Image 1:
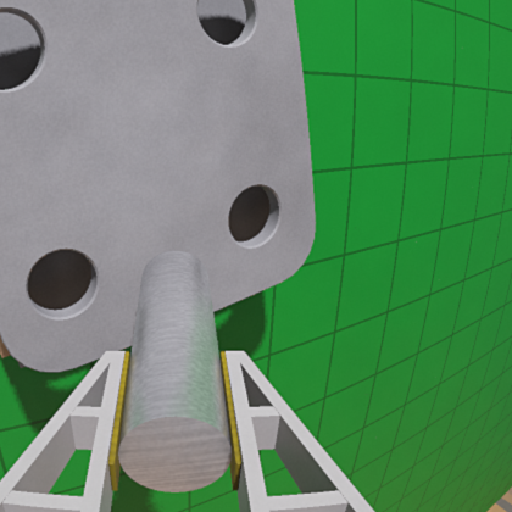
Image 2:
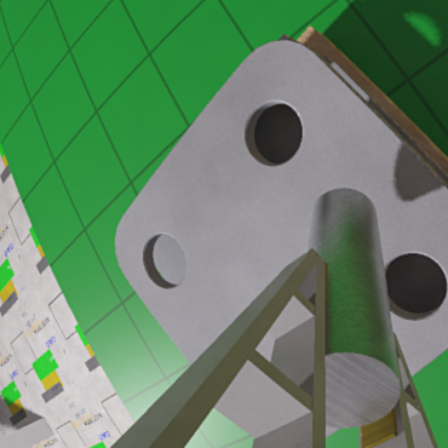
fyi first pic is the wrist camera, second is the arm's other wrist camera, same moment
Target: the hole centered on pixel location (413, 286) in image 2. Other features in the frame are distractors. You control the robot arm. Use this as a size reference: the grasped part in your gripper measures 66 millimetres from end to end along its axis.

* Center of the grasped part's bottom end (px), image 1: (175, 281)
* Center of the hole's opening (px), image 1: (63, 285)
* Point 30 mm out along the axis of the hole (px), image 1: (95, 330)
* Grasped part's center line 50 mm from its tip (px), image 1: (175, 396)
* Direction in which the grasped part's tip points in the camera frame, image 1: [0.00, -0.36, 0.93]
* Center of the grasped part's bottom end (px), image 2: (343, 218)
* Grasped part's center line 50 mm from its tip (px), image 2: (343, 332)
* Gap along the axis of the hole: 15.5 mm
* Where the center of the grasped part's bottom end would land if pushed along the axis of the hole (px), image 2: (359, 213)
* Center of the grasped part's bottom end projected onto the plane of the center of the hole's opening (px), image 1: (152, 263)
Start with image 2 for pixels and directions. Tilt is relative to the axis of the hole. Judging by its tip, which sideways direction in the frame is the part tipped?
Left
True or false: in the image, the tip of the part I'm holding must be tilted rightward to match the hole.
True
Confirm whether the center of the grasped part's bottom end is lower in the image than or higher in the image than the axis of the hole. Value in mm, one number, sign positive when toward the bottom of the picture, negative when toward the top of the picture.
-22.3
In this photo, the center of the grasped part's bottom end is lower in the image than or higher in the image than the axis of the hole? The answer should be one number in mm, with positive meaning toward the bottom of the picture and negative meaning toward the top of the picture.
-22.3
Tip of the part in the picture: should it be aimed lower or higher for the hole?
lower
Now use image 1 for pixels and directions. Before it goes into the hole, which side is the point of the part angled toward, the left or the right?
It's angled toward the right.
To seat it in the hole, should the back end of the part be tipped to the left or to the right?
right
